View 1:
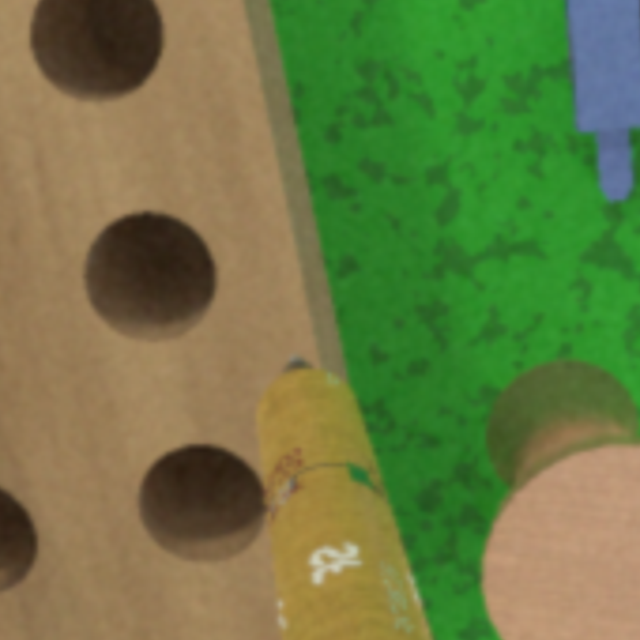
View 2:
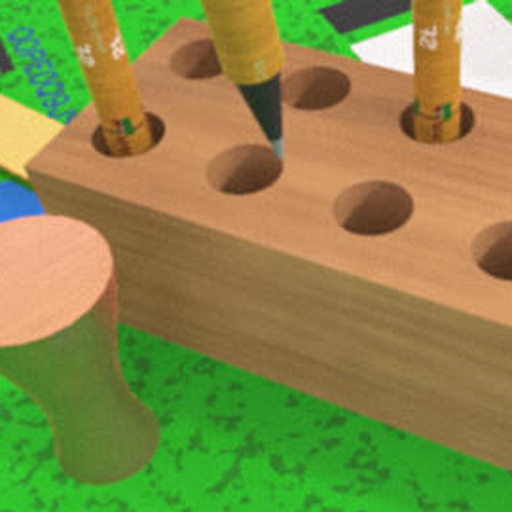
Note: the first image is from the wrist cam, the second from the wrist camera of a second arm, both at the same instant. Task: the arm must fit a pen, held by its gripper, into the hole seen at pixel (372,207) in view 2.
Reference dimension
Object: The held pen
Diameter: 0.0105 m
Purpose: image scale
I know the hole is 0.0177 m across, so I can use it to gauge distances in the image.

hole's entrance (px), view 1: [149, 277]
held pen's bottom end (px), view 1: [295, 359]
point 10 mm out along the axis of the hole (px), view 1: [139, 295]
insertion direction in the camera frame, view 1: [0.08, -0.09, 0.99]
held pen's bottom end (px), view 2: [280, 156]
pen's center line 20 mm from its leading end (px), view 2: [253, 63]
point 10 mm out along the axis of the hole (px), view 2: [369, 169]
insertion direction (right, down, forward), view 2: [0.06, 0.56, 0.83]
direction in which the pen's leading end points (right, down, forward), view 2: [0.14, 0.49, 0.86]
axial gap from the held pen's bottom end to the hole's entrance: 24.3 mm
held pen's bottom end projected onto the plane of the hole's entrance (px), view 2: [297, 254]
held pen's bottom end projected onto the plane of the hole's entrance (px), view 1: [303, 307]
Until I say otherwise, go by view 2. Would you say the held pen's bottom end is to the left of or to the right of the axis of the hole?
left
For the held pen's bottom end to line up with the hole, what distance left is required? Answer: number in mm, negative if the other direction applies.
-17.0
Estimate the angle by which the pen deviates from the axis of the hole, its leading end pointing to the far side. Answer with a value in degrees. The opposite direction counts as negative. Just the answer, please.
3.5
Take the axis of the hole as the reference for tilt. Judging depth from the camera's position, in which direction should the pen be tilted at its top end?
Away from the camera's position
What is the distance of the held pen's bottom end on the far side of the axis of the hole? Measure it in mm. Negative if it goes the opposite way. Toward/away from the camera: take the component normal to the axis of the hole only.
-11.5
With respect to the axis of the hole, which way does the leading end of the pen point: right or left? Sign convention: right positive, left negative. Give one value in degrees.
4.9
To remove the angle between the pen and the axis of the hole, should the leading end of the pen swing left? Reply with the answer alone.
yes
